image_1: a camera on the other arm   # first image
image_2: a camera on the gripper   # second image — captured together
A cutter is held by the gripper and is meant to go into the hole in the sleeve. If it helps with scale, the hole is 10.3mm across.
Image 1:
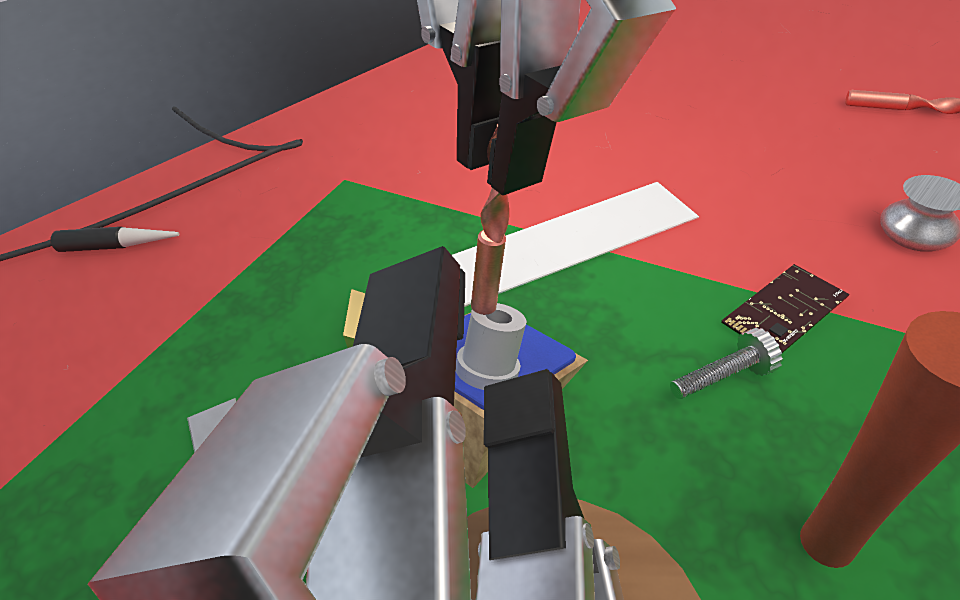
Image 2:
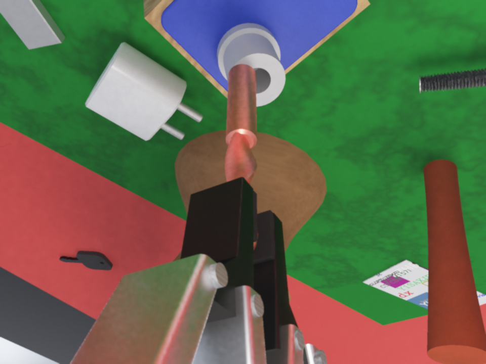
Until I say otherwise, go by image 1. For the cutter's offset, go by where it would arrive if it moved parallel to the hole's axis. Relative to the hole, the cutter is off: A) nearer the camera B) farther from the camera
B
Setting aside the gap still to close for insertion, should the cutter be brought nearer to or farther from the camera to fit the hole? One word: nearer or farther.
nearer
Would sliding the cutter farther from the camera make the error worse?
Yes
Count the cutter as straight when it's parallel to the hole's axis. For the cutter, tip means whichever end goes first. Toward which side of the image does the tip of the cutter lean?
Right
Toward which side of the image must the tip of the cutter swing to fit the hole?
Left
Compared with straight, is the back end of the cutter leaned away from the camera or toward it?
Toward the camera
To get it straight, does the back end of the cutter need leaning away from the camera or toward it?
Away from the camera
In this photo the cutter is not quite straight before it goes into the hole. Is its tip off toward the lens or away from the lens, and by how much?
Away from the lens, 15°
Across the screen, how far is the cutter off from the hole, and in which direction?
6.5 mm to the left
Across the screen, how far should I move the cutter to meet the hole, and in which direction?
6.5 mm to the right
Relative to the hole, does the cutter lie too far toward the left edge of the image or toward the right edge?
It lies too far toward the left edge.
